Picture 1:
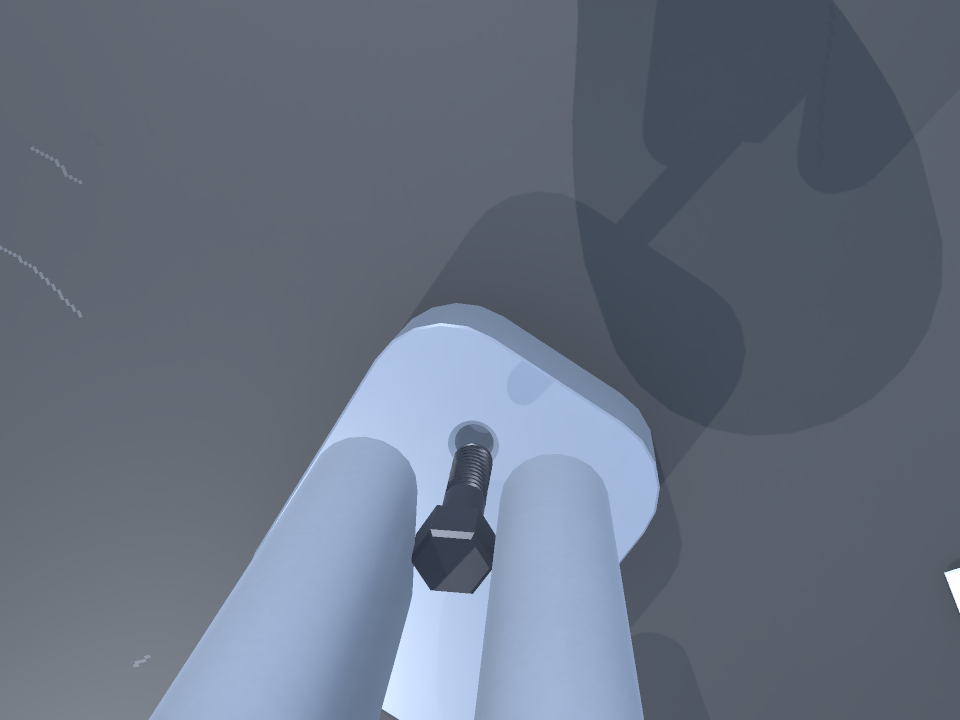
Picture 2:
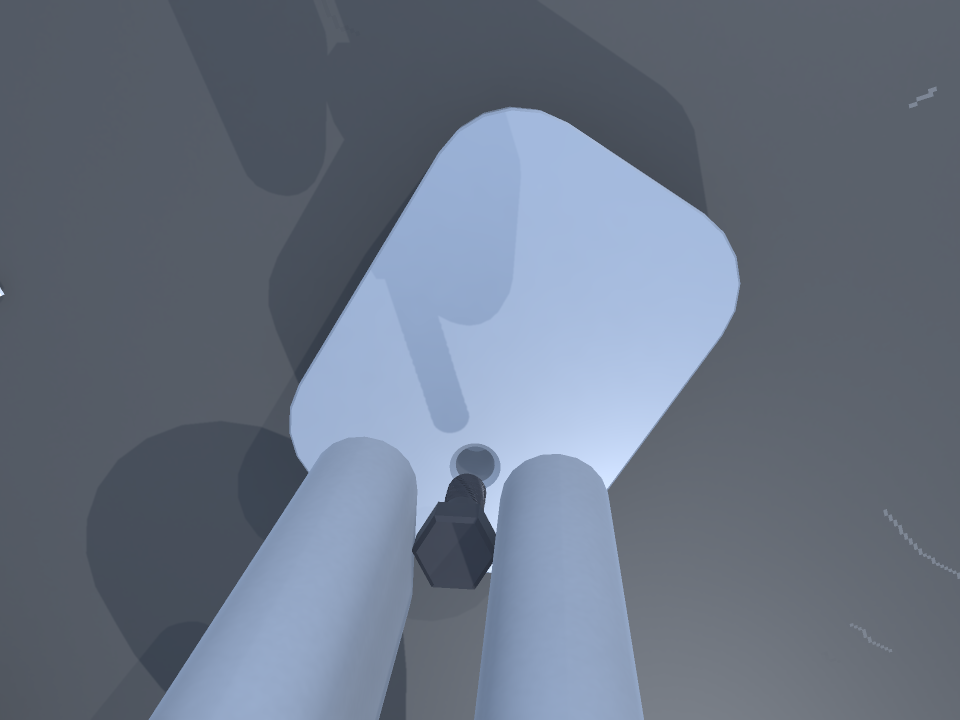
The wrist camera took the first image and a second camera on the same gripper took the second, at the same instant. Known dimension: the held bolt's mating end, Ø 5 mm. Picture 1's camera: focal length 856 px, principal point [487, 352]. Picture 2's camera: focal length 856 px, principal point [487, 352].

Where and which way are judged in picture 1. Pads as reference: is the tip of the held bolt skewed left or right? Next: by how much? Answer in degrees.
Right, 1°
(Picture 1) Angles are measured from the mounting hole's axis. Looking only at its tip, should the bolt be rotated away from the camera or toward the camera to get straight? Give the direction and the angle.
Away from the camera, 7°
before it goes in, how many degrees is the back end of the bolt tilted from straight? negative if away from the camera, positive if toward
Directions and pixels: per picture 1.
-7°
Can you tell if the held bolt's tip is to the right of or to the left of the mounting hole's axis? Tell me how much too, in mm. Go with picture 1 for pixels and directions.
Right, 0.7 mm
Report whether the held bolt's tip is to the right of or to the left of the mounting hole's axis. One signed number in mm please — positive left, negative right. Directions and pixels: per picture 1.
-0.7
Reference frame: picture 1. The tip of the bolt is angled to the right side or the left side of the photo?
It is angled to the left side.
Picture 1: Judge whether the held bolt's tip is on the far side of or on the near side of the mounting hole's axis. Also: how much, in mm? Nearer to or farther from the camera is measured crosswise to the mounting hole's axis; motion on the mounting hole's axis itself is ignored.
Near side, 0.9 mm
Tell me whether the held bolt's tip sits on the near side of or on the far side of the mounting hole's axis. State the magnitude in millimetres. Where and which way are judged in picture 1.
Near side, 0.9 mm
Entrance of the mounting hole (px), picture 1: [473, 444]
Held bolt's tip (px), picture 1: [473, 459]
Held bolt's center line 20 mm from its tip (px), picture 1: [452, 558]
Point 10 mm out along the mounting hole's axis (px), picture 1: [461, 475]
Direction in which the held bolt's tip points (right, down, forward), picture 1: [0.09, -0.40, 0.91]
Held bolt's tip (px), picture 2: [466, 491]
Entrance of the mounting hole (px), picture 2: [475, 466]
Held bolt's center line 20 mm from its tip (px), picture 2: [455, 550]
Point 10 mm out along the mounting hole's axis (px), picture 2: [473, 500]
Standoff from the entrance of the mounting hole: 6.3 mm
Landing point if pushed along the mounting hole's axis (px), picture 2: [468, 470]
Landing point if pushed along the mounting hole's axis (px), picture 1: [480, 441]
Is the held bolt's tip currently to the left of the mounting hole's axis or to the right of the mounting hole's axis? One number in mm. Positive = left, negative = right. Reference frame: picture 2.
0.9
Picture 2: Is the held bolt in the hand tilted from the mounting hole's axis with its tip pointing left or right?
Right
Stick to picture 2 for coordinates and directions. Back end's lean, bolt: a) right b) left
b
